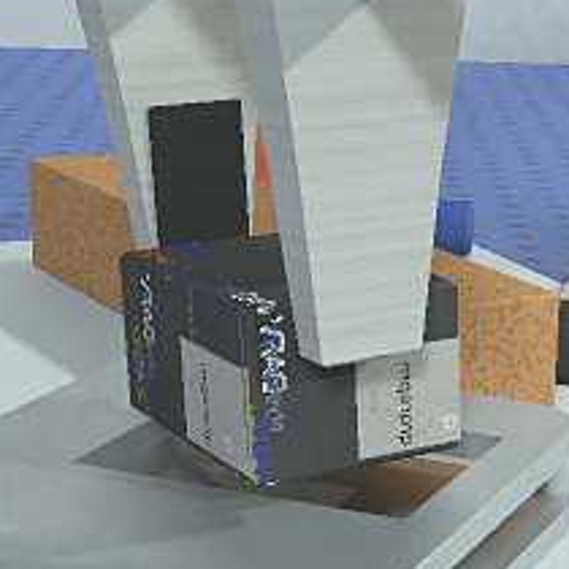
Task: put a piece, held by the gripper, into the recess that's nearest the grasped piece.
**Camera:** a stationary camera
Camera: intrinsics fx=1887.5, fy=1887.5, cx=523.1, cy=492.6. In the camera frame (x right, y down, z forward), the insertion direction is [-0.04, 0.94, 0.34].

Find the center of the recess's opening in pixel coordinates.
(294, 449)
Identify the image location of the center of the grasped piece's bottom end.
(290, 429)
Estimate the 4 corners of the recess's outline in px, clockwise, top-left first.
(69, 462), (203, 391), (504, 437), (404, 519)
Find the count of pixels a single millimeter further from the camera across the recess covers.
2.1
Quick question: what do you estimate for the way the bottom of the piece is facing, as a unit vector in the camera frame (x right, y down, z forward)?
[0.01, 0.94, 0.33]
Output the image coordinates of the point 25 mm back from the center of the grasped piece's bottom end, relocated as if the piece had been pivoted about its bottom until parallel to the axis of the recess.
(290, 273)
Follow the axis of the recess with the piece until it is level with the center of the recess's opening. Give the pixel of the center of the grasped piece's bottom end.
(290, 444)
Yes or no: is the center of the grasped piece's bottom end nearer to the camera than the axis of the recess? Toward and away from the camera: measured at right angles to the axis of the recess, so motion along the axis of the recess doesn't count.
no
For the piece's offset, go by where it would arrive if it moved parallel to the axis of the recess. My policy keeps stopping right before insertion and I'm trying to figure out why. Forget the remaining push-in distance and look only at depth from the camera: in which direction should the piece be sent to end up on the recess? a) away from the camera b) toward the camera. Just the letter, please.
b
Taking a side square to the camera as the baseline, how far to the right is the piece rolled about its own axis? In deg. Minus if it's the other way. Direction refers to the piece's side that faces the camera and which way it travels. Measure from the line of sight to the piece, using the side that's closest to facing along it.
25
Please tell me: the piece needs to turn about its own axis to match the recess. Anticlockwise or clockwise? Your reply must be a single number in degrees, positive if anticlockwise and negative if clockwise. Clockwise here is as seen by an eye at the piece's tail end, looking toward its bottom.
38
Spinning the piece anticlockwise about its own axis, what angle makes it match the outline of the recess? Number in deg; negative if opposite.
38
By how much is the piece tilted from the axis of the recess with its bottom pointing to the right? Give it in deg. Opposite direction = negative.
3
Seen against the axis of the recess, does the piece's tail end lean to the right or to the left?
left
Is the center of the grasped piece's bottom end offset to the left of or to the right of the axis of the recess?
left
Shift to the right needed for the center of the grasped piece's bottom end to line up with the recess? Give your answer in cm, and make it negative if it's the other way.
0.1
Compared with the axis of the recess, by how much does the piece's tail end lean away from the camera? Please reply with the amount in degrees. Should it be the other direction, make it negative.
1
